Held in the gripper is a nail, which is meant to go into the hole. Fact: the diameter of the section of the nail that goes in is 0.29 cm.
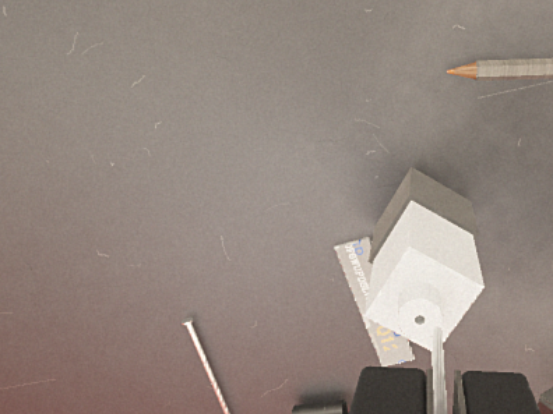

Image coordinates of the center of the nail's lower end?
(436, 326)
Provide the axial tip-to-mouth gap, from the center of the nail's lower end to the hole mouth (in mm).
17.2 mm
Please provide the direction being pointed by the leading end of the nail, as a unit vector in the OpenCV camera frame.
[0.03, -0.21, 0.98]
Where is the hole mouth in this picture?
(419, 320)
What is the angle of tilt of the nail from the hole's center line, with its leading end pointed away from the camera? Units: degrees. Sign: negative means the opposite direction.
13
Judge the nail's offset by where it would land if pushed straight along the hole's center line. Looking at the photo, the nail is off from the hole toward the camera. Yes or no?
Yes
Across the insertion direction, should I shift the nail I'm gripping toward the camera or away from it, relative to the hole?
I should shift it away from the camera.
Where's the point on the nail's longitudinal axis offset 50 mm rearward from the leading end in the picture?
(440, 405)
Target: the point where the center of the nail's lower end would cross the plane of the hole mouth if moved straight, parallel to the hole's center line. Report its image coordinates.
(435, 298)
